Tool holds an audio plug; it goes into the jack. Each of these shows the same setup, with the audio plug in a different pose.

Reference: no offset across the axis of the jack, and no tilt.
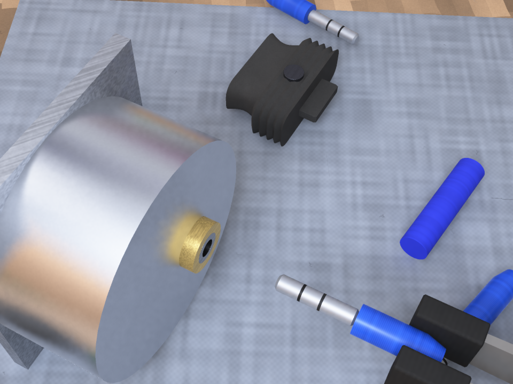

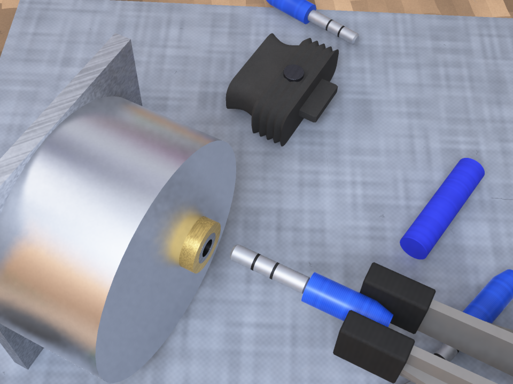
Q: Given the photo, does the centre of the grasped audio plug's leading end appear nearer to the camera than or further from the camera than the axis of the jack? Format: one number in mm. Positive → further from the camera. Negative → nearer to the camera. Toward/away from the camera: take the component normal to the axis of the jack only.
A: +1.7
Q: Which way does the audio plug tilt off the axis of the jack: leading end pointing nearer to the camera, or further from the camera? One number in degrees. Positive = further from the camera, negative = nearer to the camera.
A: 0
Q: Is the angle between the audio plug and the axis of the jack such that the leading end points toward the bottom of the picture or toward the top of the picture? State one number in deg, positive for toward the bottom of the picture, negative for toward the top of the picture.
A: 0
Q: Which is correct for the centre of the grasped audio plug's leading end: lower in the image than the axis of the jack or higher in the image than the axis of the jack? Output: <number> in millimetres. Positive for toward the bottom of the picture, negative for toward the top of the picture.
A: -2.9
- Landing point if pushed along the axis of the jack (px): [211, 241]
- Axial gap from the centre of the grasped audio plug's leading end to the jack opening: 8.6 mm

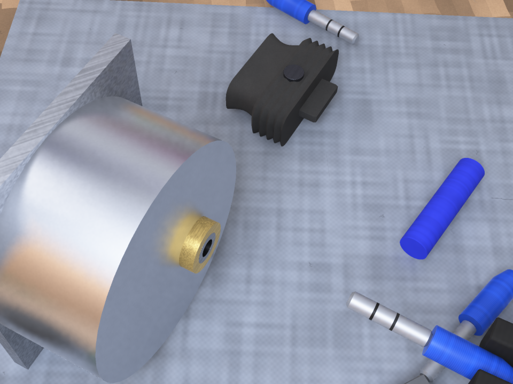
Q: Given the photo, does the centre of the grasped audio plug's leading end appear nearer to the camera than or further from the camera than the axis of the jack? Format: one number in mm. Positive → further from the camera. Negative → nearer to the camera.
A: +0.9
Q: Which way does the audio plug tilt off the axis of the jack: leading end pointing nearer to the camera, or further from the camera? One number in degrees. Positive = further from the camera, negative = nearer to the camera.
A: -4
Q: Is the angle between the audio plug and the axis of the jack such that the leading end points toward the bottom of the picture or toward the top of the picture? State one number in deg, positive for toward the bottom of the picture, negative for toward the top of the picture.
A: -2
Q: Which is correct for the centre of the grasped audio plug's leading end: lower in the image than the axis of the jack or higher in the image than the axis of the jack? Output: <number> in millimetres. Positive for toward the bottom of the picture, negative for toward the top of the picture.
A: -5.1
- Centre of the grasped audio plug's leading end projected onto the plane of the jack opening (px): [213, 235]
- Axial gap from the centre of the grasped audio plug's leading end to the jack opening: 53.0 mm

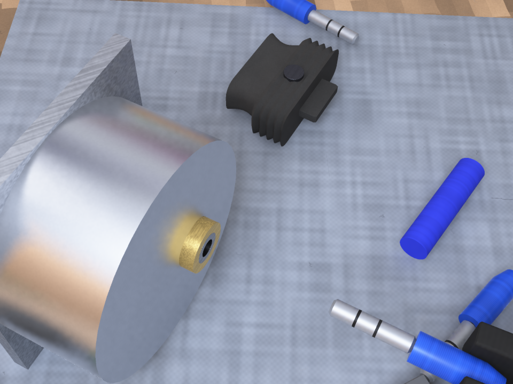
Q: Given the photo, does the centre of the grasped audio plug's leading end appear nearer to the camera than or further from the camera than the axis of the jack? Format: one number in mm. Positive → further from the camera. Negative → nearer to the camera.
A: +0.2
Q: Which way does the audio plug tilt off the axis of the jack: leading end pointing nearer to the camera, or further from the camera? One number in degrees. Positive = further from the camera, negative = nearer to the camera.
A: 0
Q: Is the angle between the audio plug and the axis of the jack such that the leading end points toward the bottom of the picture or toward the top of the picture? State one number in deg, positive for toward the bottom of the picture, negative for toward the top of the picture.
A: -1
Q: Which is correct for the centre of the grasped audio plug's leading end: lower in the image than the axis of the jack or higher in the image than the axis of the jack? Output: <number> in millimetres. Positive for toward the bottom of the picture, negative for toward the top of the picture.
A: -0.2
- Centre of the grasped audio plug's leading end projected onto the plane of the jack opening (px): [207, 247]
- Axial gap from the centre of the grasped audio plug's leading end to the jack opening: 48.7 mm

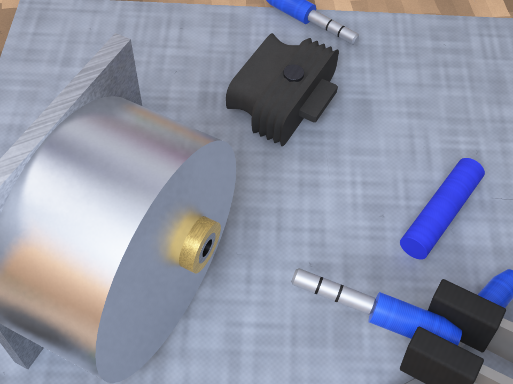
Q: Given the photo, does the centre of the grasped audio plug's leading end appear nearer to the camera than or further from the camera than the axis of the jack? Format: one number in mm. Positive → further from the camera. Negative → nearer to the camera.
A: +1.9
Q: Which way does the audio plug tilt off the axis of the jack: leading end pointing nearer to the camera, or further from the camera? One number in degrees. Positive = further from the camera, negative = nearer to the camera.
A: -8
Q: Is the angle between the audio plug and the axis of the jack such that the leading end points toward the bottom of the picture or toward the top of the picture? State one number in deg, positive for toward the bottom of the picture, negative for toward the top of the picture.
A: +4
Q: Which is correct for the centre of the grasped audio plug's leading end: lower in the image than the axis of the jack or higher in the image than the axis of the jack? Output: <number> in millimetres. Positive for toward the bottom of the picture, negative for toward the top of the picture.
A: -4.2
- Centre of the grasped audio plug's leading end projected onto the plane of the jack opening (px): [213, 238]
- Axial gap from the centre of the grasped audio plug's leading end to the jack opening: 32.1 mm

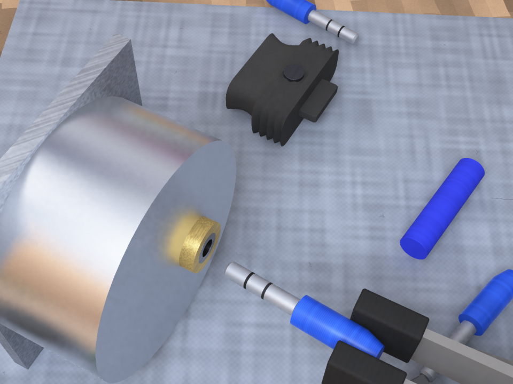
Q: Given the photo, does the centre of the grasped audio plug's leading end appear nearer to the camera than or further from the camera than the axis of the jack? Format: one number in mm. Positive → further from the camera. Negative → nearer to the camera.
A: -1.4
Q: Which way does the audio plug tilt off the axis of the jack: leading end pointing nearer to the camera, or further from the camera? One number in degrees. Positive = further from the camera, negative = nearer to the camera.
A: +9
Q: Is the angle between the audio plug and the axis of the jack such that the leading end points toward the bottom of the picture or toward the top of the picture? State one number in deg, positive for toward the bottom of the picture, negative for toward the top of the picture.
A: -4
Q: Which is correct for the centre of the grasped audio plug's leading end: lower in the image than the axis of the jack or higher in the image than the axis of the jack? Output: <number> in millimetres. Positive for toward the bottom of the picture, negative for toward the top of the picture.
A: +3.3
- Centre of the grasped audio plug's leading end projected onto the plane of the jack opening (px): [202, 255]
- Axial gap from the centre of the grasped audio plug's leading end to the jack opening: 10.5 mm

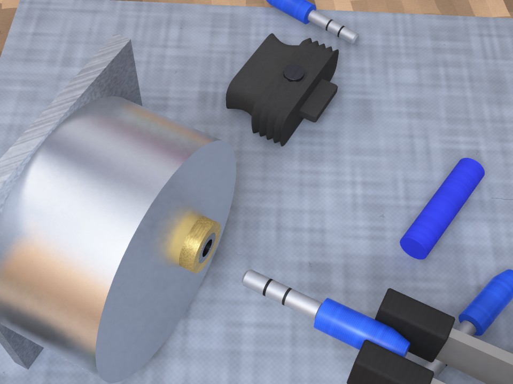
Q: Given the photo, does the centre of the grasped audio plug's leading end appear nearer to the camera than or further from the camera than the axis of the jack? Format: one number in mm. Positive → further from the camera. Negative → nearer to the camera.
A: -1.5
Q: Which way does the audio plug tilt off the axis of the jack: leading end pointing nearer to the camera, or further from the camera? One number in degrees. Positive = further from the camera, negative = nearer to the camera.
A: +7
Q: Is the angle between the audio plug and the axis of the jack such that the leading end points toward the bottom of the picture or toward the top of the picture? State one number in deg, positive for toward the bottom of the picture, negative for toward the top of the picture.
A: 0
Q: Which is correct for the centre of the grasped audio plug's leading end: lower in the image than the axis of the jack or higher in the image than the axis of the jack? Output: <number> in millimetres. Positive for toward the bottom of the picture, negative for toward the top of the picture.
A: +3.3
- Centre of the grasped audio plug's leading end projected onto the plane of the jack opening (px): [202, 255]
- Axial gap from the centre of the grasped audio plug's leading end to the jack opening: 17.4 mm

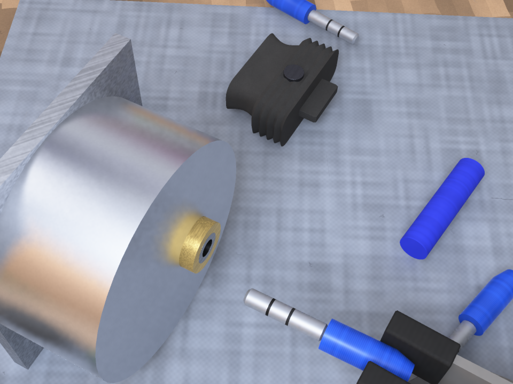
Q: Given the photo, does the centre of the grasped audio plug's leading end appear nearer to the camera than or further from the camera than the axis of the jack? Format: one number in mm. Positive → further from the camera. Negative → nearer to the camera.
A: -3.4
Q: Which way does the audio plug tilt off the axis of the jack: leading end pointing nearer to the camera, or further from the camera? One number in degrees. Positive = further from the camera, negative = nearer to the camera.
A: 0
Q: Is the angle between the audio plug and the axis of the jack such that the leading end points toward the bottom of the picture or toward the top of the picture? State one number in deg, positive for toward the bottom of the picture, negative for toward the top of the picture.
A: 0
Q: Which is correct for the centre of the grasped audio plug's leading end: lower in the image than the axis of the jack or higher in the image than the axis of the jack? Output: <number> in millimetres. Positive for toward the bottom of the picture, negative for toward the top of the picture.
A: +9.0
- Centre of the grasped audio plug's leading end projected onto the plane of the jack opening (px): [193, 269]
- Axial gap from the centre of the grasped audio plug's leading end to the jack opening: 21.0 mm
